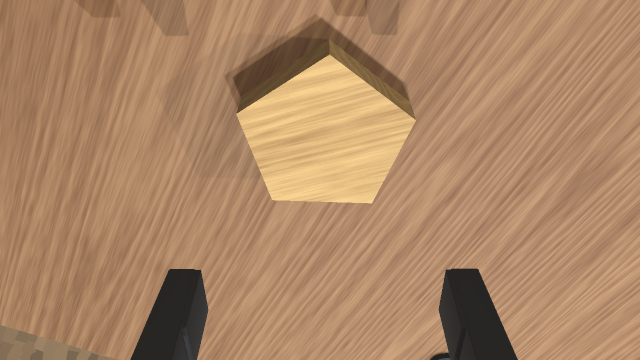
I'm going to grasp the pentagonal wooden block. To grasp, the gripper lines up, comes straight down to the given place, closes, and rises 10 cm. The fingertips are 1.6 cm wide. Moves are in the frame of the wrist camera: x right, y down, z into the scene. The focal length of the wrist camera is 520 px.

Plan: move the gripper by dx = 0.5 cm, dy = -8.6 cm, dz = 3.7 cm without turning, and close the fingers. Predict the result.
The fingers miss it, and close on air.

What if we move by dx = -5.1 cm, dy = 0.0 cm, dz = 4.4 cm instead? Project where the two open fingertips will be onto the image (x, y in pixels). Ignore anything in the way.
[92, 264] and [273, 263]

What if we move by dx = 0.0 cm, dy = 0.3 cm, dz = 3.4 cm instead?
[227, 278] and [418, 278]
